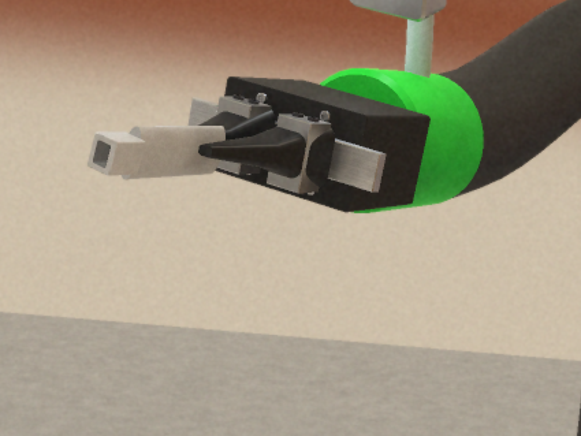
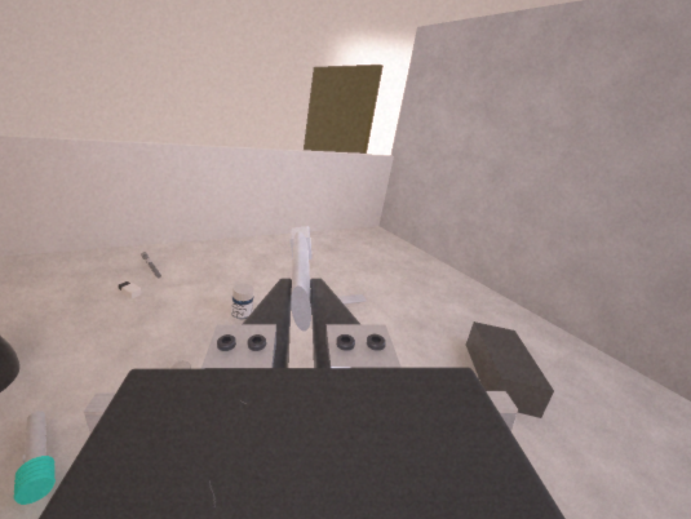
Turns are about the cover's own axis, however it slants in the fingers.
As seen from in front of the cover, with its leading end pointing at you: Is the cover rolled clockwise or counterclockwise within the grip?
clockwise

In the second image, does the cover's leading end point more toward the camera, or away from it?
away

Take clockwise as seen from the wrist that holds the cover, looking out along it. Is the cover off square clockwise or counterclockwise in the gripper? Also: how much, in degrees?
7° counterclockwise
